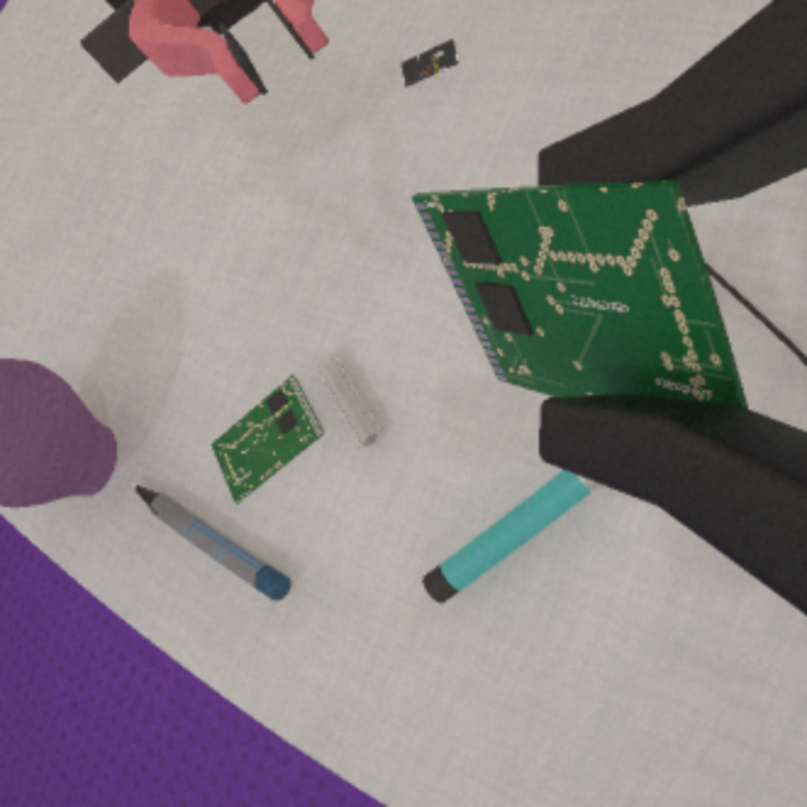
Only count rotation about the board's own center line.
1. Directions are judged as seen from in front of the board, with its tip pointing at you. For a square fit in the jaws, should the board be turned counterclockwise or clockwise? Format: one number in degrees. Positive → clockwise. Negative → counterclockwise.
-32

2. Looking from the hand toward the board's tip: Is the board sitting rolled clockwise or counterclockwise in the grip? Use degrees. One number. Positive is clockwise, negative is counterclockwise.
-32

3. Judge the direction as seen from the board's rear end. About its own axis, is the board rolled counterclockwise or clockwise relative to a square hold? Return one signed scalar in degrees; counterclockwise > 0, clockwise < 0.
+32

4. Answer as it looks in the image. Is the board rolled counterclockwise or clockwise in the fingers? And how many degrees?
counterclockwise, 32°
